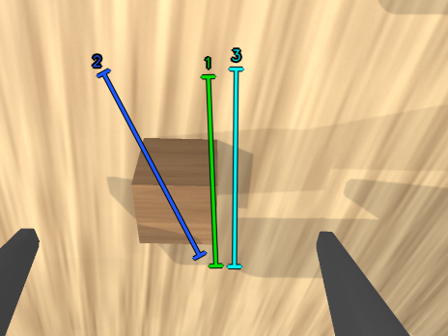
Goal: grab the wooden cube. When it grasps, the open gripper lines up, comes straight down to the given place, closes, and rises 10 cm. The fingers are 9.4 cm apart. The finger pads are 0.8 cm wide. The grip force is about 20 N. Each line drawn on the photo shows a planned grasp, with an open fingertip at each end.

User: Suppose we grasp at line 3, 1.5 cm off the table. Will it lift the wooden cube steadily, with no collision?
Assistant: No.
